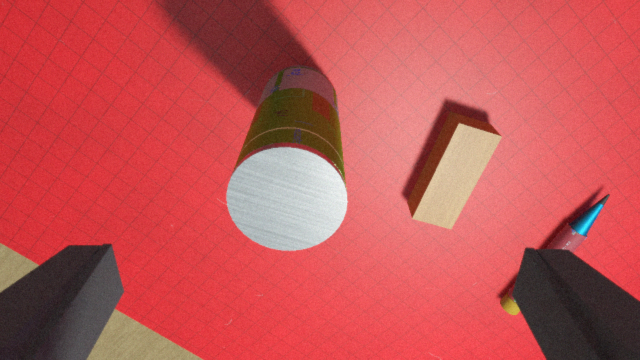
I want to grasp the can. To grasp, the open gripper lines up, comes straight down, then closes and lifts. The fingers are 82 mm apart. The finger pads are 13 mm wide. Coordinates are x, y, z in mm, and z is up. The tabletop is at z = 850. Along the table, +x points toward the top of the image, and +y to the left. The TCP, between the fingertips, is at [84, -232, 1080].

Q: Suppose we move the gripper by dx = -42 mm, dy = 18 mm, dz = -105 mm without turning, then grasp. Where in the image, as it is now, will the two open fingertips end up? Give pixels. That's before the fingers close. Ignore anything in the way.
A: [190, 189] and [369, 191]

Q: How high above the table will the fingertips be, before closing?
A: 124 mm

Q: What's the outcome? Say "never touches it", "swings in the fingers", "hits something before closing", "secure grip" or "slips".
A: secure grip

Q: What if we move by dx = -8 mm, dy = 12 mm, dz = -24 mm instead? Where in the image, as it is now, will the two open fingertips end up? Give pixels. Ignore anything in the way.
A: [118, 232] and [431, 235]

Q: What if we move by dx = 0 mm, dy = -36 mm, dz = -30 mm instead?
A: [301, 193] and [610, 196]

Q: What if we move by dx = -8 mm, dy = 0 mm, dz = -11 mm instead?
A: [144, 262] and [492, 265]

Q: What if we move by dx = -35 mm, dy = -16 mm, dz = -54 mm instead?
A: [246, 245] and [480, 247]
